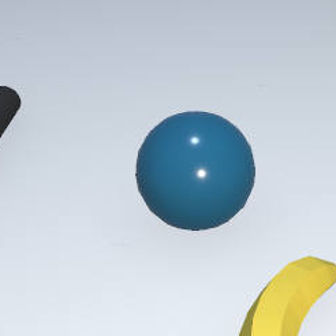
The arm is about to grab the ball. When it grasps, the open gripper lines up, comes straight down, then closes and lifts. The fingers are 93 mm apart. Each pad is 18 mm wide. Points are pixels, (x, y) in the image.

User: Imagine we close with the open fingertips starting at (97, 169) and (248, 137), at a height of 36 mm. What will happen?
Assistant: It's held firmly, and lifts cleanly.
